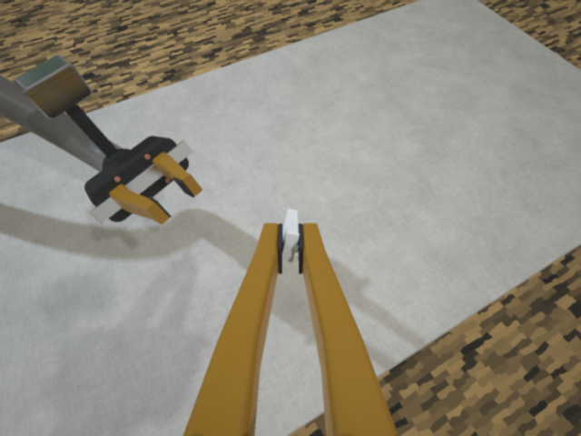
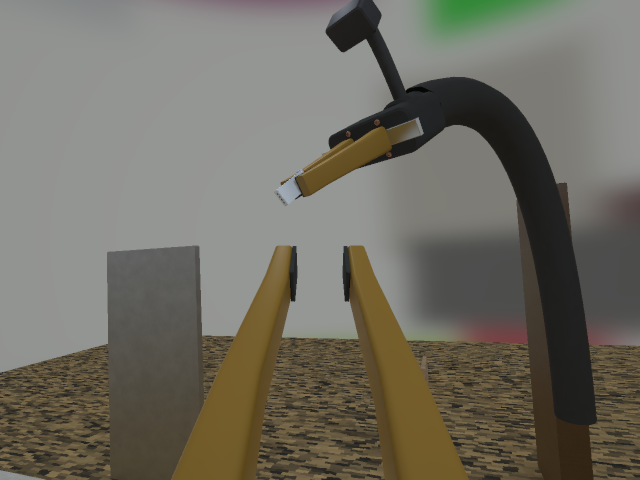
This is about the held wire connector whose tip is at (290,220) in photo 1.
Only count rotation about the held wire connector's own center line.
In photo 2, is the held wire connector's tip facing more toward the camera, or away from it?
Toward
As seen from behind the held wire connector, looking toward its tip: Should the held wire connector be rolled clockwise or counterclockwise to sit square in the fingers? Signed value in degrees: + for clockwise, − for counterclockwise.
-12
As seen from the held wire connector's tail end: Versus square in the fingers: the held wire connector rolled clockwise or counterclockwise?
Clockwise
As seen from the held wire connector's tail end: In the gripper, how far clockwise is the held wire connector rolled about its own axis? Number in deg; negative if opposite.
12
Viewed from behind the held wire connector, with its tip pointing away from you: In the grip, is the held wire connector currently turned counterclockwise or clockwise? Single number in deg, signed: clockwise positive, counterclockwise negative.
12
